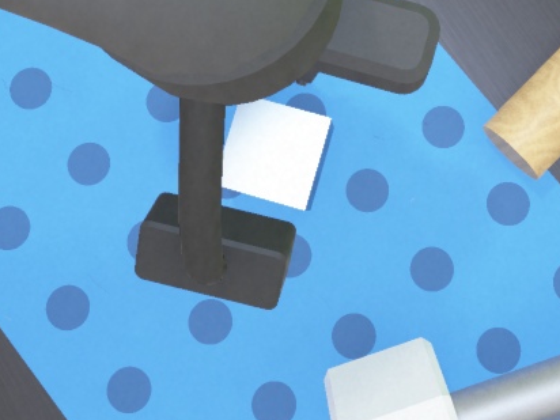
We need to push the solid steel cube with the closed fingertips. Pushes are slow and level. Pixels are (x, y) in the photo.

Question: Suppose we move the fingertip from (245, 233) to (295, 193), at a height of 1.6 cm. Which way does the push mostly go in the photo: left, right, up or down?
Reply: right

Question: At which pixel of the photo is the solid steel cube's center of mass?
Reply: (277, 154)

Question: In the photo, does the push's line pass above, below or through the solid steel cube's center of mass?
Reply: Below it

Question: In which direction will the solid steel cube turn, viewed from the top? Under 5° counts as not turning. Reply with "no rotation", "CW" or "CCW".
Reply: CCW
